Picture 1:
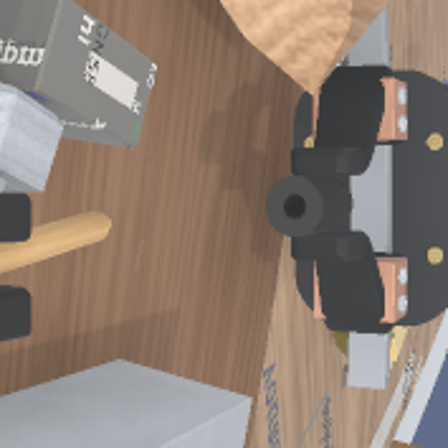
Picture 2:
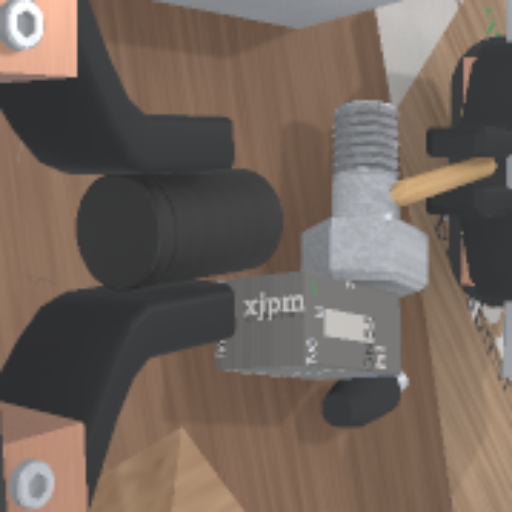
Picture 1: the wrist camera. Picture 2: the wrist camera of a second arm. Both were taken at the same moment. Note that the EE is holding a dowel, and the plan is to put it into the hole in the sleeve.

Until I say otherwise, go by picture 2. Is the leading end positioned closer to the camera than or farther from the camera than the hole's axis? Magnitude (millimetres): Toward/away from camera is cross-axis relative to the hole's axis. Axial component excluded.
Farther, 10.5 mm
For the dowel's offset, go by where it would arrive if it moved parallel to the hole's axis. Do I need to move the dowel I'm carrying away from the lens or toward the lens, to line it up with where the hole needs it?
I need to move it toward the lens.
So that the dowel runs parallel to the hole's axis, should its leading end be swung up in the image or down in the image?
Up
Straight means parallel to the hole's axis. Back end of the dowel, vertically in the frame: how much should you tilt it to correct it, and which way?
6°, down
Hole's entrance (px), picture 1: [293, 206]
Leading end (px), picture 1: [105, 222]
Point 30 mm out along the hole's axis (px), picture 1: [245, 211]
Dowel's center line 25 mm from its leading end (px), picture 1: [20, 249]
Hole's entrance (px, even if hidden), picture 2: [240, 219]
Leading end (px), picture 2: [394, 195]
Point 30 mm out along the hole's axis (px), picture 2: [346, 208]
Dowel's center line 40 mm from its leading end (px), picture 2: [470, 170]
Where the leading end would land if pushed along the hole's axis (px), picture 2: [183, 214]
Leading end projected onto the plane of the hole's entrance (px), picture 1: [253, 207]
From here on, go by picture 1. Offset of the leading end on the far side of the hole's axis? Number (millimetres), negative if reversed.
+10.5
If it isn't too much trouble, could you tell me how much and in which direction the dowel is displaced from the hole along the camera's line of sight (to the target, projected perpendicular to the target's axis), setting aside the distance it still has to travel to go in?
10.5 mm away from the camera
